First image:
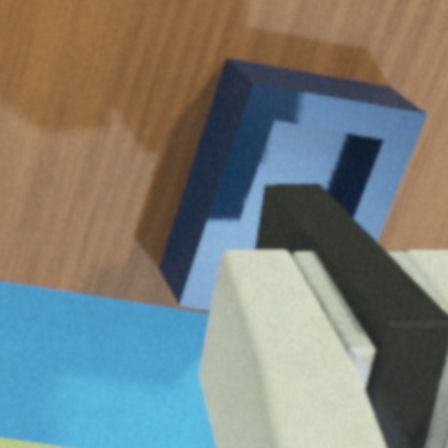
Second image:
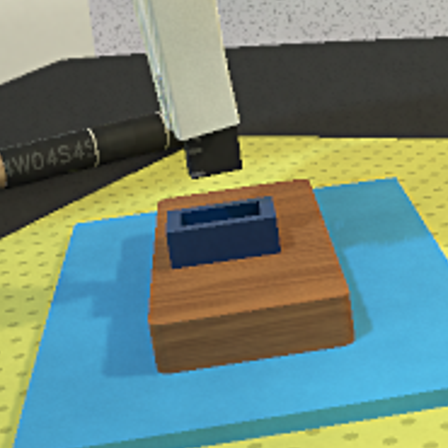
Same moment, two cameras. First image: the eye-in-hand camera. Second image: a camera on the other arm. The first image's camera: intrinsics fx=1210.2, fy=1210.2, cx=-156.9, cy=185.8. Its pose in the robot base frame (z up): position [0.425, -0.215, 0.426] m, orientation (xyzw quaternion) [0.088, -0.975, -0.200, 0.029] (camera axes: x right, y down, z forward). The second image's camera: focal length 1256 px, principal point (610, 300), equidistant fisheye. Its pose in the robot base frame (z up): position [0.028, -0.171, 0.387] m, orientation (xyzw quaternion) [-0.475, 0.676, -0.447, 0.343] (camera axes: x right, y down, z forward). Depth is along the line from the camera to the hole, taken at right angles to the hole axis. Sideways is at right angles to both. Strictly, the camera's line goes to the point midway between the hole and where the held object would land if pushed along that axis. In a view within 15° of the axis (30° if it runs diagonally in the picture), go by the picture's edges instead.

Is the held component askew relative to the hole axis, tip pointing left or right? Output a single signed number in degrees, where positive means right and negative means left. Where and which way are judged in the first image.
0

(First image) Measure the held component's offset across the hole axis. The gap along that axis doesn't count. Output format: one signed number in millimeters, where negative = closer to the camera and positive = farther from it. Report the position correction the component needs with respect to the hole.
5

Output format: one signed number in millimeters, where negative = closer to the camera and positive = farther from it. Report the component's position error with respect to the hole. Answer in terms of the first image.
-5

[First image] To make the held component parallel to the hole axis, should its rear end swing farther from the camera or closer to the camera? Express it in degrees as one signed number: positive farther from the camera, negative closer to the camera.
-1

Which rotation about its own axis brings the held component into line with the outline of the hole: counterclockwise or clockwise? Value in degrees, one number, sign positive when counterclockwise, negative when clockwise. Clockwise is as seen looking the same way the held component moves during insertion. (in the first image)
-11
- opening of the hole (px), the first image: (299, 213)
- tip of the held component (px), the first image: (281, 240)
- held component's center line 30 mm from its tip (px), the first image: (404, 389)
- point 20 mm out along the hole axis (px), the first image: (368, 291)
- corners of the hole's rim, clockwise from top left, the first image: (274, 120), (384, 139), (322, 299), (218, 283)
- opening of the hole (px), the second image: (220, 213)
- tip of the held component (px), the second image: (215, 172)
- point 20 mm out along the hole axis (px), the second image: (210, 141)
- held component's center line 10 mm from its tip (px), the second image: (210, 136)
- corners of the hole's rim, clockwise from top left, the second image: (180, 212), (258, 201), (261, 214), (180, 226)
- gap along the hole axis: 10 mm
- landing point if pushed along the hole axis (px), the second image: (220, 207)
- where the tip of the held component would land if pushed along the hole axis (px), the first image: (252, 204)
